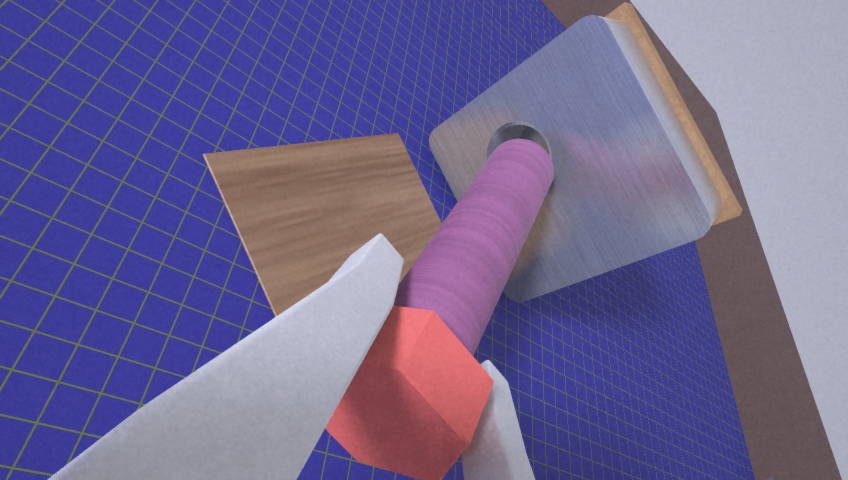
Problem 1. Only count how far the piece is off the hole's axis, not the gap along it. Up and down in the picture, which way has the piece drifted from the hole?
Down
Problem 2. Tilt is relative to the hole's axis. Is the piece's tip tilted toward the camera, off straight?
No.
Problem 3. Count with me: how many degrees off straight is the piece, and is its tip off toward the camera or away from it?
5 degrees, away from the camera.
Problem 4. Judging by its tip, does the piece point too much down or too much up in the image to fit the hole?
up
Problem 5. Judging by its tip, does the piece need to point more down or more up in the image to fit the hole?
down
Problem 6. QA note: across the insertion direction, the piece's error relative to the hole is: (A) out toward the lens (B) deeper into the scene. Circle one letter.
A
